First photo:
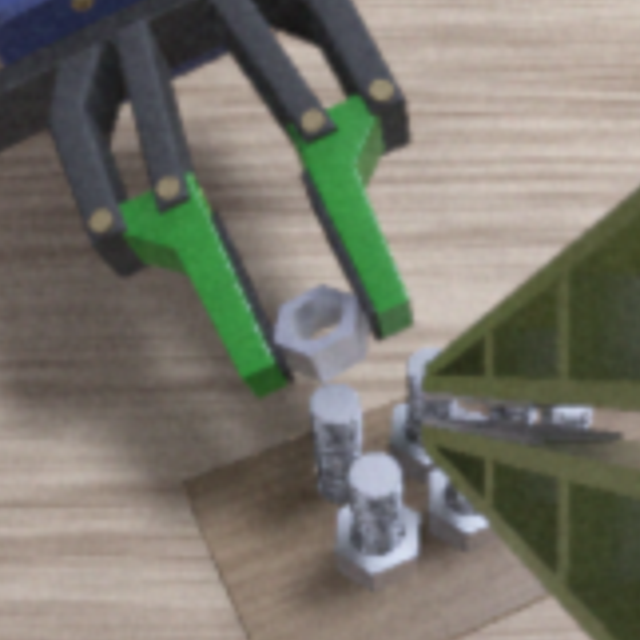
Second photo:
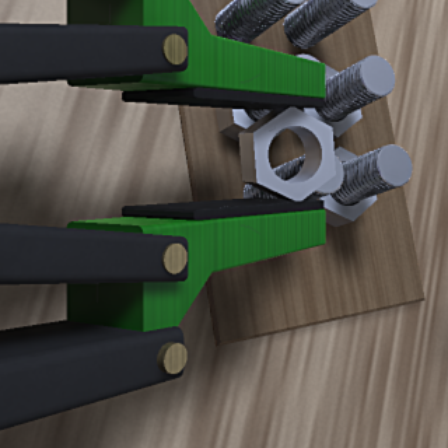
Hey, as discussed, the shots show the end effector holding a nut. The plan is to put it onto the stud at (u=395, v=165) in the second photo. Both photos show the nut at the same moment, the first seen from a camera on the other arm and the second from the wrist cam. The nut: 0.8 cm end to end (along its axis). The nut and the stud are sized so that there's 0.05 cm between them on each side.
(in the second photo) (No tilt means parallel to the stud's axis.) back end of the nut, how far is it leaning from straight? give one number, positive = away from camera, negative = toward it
-11°
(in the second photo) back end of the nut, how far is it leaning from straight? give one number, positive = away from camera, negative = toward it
-11°
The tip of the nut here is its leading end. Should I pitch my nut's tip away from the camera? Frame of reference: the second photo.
No.
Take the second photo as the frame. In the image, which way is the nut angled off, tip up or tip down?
Tip up
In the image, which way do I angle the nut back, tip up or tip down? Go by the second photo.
Tip down
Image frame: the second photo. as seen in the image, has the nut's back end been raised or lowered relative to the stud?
it's been lowered.
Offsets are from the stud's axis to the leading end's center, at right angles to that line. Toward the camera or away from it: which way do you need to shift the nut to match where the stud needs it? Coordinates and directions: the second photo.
Away
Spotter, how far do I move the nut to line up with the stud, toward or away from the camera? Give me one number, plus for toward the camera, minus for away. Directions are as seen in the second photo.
-27 mm
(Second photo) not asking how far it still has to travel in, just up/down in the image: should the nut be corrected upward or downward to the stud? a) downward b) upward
a
